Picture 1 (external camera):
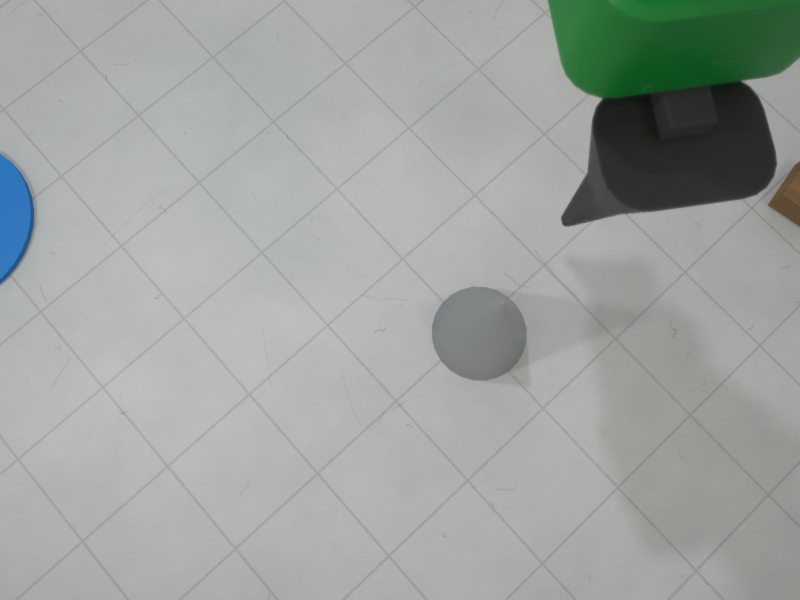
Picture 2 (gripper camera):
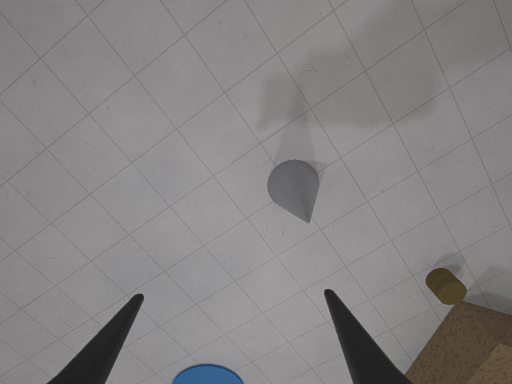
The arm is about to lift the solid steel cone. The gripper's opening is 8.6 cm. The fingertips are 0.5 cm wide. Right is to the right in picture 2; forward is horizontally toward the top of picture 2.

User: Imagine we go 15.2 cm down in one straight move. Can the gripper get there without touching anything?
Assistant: No
